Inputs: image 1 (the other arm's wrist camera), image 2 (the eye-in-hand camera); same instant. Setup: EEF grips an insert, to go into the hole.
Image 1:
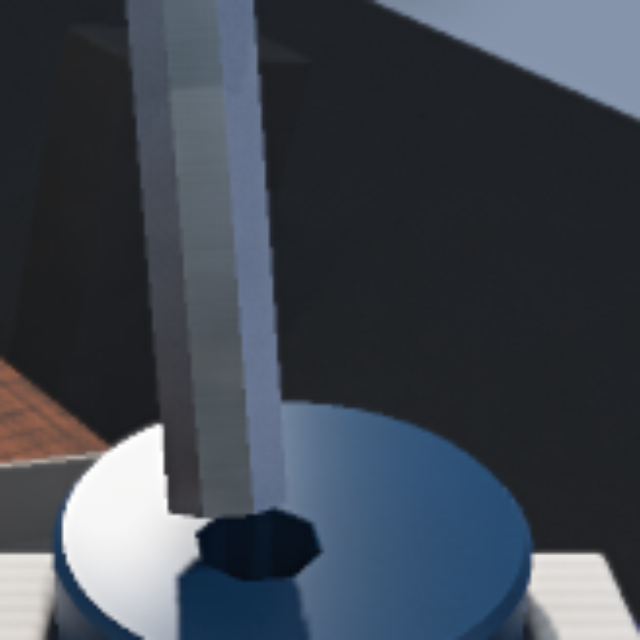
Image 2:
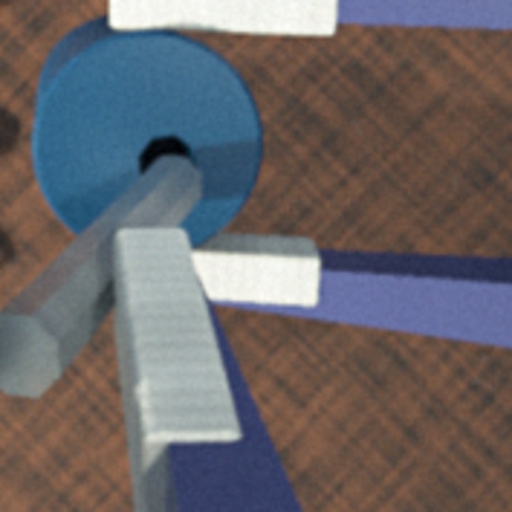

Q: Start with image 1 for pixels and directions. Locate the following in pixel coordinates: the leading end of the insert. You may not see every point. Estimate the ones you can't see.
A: (227, 502)
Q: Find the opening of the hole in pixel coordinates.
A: (258, 542)
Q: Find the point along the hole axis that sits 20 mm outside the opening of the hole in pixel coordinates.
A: (262, 330)
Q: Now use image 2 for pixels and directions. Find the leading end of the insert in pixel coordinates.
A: (174, 183)
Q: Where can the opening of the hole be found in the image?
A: (167, 163)
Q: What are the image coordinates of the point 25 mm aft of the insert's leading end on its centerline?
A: (132, 229)
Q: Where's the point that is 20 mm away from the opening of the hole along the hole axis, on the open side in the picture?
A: (182, 187)
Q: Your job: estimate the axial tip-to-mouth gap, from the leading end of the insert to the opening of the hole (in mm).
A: 4.4
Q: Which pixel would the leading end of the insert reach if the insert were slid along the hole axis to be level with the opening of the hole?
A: (171, 178)
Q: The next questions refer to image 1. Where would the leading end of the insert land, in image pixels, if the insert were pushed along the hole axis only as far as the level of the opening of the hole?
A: (227, 546)
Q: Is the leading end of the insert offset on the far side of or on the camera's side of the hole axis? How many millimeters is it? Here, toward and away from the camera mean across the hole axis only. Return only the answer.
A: 0.7 mm to the camera's side
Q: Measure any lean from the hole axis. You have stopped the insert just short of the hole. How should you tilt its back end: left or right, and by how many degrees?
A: Right, 5°
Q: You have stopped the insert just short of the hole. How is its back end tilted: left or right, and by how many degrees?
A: Left, 5°
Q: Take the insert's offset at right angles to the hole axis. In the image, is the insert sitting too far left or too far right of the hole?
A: Left
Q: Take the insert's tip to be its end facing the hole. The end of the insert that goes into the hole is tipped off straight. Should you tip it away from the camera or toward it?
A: away
